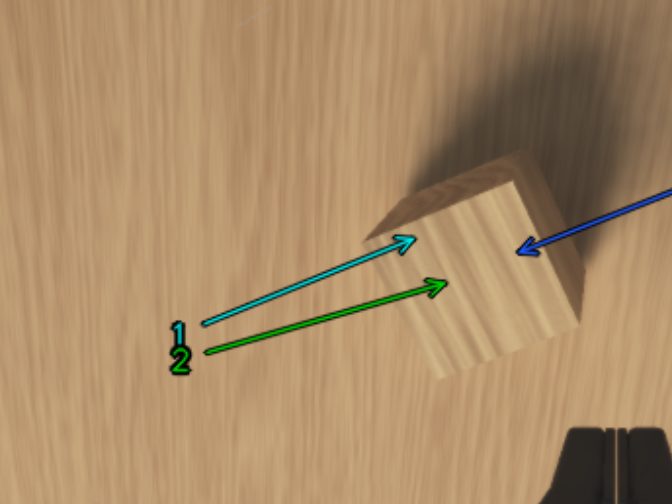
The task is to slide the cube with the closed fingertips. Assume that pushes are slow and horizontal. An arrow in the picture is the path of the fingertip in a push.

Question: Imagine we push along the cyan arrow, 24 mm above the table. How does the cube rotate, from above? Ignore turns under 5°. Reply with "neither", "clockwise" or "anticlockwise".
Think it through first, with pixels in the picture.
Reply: The push goes from [204, 324] to [412, 239].
In the picture, it goes mostly right.
The center of mass is at [484, 258]. Projected to the push's height, it's at [478, 272].
The push's line passes above the center of mass.
Pushing right, above the center of mass, turns it clockwise.
Answer: clockwise
